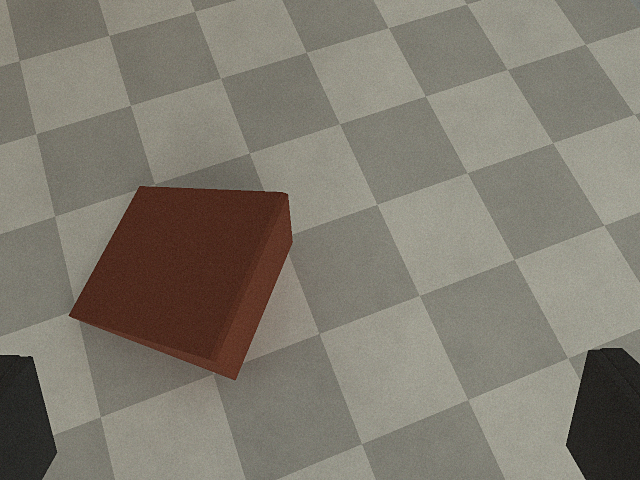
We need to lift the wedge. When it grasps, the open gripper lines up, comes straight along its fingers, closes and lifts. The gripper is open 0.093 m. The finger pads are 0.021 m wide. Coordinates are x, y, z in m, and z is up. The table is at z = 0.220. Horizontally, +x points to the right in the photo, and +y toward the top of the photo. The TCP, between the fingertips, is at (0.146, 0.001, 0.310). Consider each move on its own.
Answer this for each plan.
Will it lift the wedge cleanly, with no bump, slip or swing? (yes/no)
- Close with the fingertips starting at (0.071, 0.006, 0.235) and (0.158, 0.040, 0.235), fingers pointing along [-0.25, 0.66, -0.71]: no
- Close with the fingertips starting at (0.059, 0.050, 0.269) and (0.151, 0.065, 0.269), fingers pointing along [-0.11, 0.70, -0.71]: no
